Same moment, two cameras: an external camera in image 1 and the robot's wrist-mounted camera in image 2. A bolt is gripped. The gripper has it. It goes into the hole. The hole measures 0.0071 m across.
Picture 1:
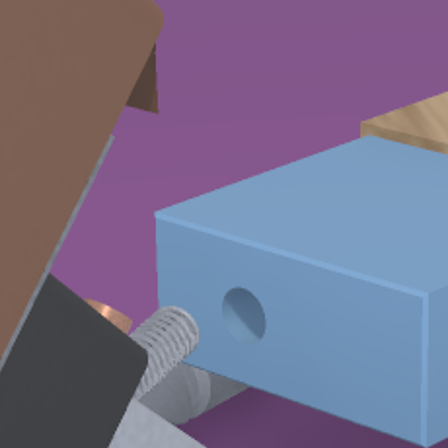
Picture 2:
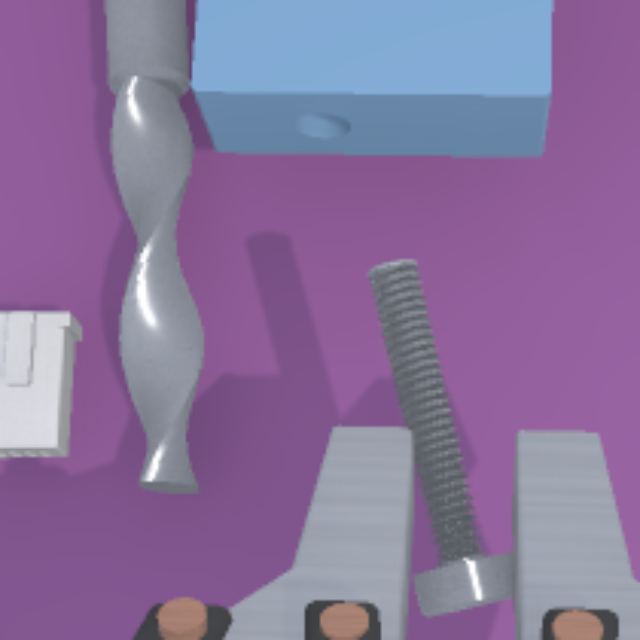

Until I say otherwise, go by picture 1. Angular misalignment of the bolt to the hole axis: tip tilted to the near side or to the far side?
far side
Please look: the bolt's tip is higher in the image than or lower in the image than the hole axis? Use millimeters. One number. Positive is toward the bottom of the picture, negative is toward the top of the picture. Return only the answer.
-1.5
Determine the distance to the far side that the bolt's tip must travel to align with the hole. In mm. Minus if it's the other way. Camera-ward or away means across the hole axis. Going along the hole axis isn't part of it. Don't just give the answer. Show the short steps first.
Picture 1: tip at (177, 328), hole at (243, 316)
Picture 2: tip at (391, 266), hole at (322, 126)
Let g be the gap along the axis, d the offset away from picture 1's camera, and s the offset downward in picture 1
s ≈ -1.5 mm
In picture 1 it looks 7.2 mm out along the axis: 0.74 g + 0.68 d = 7.2
In picture 2 it looks 8.7 mm across the axis (right is positive): -0.81 d + 0.59 s = 8.7
Solving: g = 20.6 mm, d = -11.8 mm
Final answer: 11.8
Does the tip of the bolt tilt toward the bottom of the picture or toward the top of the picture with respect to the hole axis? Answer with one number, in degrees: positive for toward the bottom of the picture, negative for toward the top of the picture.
-13
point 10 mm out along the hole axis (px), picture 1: (184, 340)
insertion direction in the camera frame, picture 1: [0.68, -0.33, 0.65]
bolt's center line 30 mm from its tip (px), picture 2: (453, 523)
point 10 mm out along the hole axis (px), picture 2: (318, 202)
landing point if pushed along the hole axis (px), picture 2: (397, 101)
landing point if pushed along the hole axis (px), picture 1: (303, 277)
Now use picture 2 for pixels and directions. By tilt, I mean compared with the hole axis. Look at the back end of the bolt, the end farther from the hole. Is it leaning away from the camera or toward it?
Away
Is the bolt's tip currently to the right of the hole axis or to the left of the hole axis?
right
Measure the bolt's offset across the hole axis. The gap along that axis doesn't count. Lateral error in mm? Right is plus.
8.9 mm
